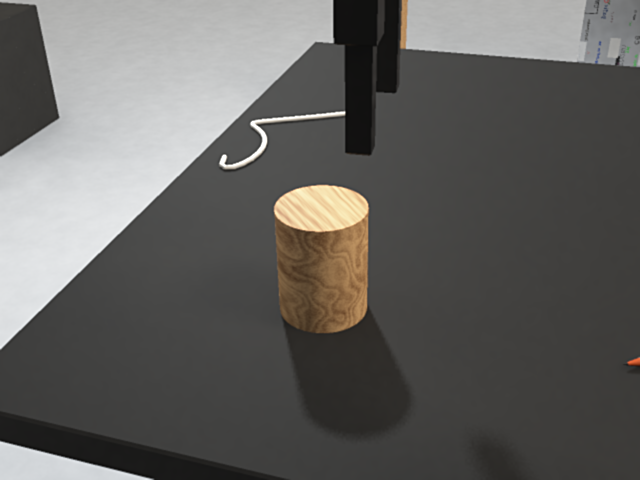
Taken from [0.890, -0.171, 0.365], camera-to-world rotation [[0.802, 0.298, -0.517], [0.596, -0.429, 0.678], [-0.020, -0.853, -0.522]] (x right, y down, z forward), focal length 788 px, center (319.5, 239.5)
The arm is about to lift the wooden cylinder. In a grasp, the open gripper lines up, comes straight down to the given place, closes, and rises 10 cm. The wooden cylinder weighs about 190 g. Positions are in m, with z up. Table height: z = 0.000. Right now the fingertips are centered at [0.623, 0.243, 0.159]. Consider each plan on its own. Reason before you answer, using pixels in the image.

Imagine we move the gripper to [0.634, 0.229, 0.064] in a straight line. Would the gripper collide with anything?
Path of the gripper's tip: [374, 118] to [374, 251]
Height above the table: 0.159 m to 0.064 m
Nothing is in the way.
Answer: No

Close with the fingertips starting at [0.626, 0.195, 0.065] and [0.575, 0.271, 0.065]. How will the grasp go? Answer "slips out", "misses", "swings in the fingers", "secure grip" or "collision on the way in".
Open fingertips: [337, 268] and [341, 203]
Their height above the table: 0.065 m
Way in: clear.
The fingers overlap it by 0.023 m from their tips.
Width at the pads: 0.066 m
Once gripped, the pads press on it about 10° from head-on.
Weight: about 190 g
Center of mass: [322, 258], 0.013 m horizontally from the middle of where it's gripped
The pads can hold that.
Answer: secure grip

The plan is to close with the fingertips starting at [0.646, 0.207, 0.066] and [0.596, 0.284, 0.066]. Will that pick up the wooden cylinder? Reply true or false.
Open fingertips: [372, 269] and [372, 204]
Their height above the table: 0.066 m
Way in: clear.
The fingers overlap it by 0.022 m from their tips.
They only catch its edge, so the first finger pushes it aside.
Answer: false
